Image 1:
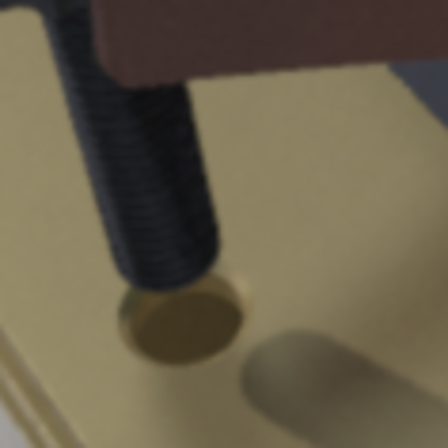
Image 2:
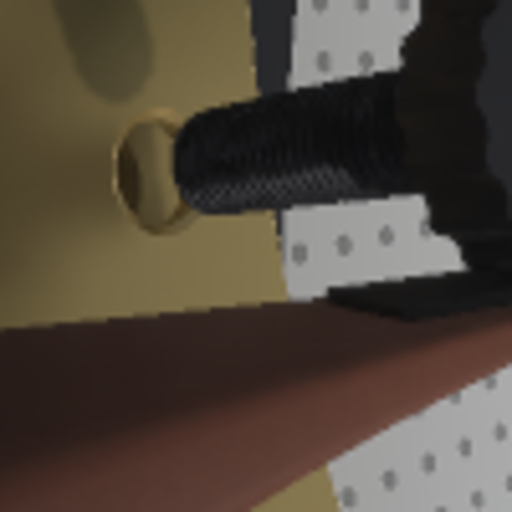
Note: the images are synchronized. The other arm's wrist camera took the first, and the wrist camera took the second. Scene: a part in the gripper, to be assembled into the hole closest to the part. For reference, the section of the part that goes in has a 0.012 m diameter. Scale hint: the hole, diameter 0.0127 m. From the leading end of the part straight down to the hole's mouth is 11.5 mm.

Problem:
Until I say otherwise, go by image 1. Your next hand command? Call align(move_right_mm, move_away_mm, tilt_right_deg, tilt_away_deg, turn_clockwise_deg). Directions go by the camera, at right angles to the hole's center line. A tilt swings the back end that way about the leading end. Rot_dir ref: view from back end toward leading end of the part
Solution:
align(0.2, 0.1, 0, 0, 0)
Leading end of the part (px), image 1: (167, 250)
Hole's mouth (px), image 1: (185, 311)
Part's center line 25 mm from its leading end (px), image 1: (128, 97)
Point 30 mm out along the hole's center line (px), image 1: (141, 139)
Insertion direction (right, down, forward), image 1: [0.02, 0.67, 0.74]
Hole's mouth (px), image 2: (162, 171)
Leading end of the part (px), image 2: (209, 163)
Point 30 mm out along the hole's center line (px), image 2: (295, 148)
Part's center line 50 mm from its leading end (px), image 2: (501, 117)
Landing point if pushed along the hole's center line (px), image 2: (164, 171)
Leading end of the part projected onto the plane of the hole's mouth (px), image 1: (183, 312)
